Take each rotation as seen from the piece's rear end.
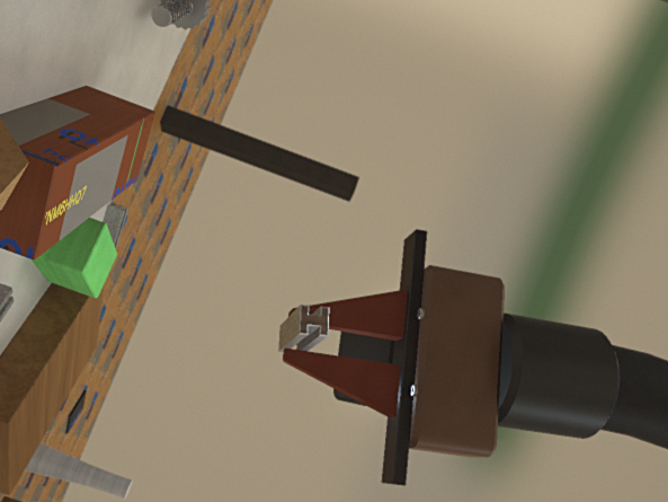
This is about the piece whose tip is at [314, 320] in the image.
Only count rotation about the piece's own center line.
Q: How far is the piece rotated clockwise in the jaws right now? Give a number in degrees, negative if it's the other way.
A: 5

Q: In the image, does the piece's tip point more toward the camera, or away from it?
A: Toward

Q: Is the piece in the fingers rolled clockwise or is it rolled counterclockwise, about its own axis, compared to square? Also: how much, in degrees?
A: Clockwise, 5 degrees
